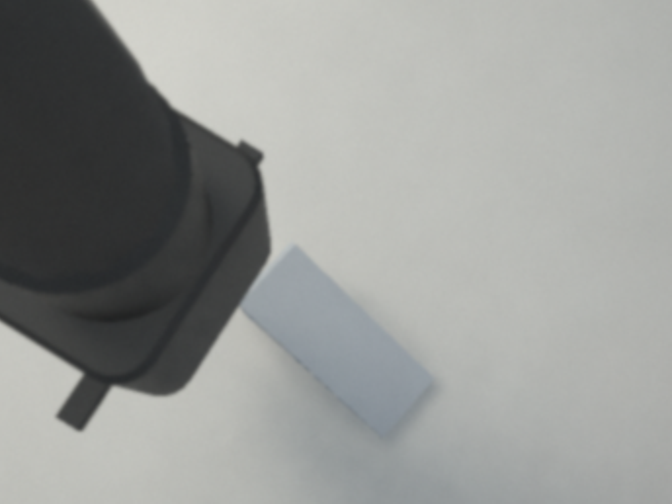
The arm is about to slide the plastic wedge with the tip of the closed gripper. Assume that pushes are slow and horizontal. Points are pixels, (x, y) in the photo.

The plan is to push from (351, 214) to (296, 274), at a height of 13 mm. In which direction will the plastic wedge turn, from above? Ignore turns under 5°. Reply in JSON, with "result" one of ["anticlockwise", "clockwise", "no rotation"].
{"result": "anticlockwise"}
